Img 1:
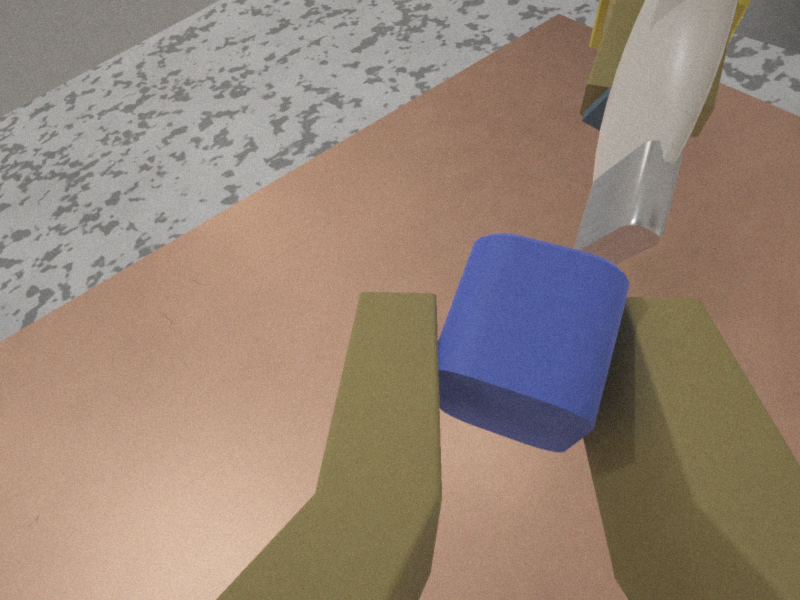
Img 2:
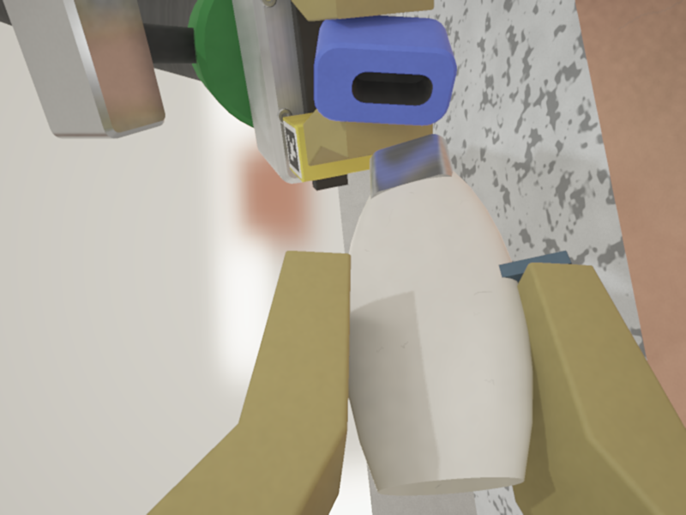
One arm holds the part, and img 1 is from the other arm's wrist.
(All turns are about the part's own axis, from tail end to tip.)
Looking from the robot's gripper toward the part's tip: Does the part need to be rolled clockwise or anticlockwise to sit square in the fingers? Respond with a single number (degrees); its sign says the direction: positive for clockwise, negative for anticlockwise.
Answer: 23.7
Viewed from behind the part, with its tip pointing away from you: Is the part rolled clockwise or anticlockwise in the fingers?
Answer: anticlockwise
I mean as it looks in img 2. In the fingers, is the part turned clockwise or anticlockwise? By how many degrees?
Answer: anticlockwise, 23.7°
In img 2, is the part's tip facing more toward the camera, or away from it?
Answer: away
